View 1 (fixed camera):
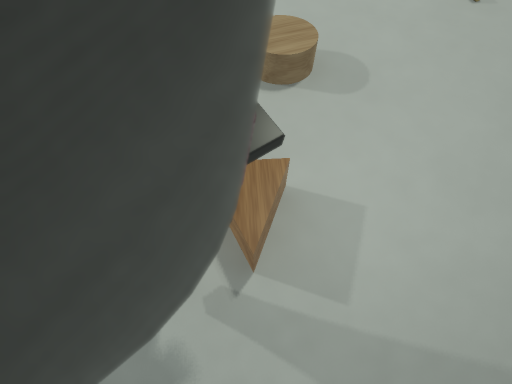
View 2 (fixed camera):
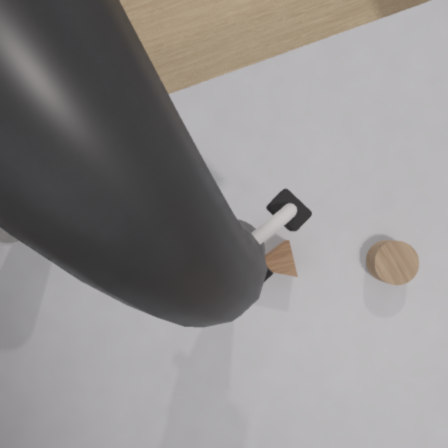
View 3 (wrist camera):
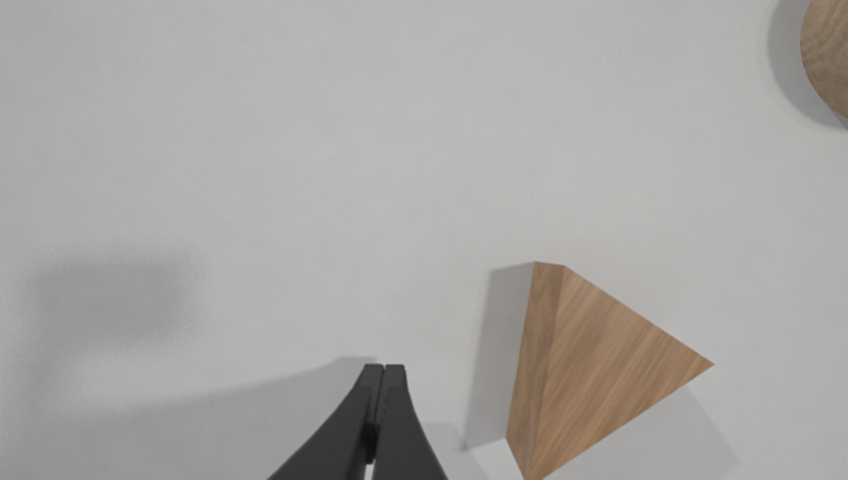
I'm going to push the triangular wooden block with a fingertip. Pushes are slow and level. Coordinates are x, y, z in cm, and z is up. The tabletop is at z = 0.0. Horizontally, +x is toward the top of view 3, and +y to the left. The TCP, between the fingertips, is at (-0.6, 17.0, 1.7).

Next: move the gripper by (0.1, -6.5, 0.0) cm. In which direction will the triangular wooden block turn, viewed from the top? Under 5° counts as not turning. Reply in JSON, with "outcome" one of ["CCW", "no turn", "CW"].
{"outcome": "CCW"}
